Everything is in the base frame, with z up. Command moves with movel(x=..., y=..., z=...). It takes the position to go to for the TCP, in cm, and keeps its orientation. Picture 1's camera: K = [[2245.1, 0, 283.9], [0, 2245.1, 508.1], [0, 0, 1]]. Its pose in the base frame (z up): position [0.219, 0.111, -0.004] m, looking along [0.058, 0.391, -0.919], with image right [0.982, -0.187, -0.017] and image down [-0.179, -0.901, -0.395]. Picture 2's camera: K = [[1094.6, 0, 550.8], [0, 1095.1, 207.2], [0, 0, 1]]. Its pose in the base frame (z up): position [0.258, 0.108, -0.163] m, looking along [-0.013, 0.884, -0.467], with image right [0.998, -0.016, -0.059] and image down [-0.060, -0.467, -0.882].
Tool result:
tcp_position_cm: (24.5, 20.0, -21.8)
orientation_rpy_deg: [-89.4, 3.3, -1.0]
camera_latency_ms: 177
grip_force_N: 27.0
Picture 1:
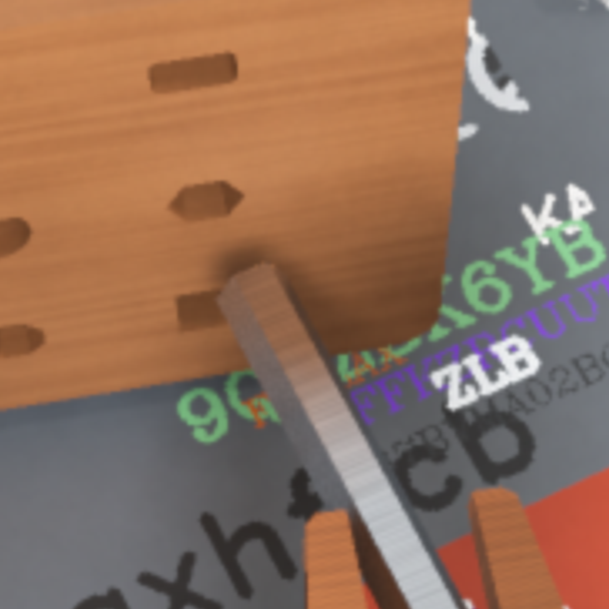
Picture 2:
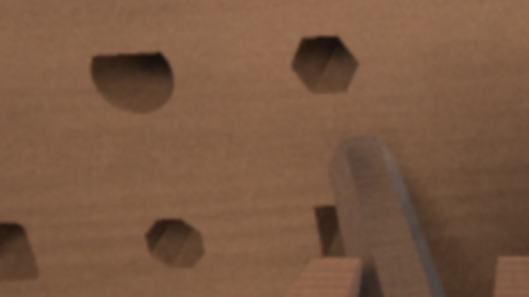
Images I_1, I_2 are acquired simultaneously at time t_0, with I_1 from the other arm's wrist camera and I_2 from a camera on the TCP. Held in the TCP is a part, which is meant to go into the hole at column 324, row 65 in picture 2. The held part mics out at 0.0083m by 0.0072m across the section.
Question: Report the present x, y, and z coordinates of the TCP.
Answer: (24.5, 20.0, -21.8)
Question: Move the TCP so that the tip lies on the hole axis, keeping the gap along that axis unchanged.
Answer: movel(x=24.1, y=20.0, z=-20.7)
